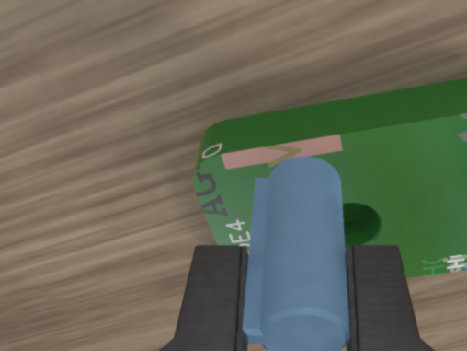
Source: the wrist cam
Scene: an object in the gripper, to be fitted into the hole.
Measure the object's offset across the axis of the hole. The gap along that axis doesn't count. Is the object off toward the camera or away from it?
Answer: toward
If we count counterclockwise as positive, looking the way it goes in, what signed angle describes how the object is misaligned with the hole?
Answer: -11°
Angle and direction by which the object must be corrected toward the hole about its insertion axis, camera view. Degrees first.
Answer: 11° counterclockwise
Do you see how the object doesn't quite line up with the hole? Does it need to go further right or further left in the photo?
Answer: It needs to go further right.
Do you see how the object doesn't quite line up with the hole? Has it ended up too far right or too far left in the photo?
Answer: It's ended up too far left.
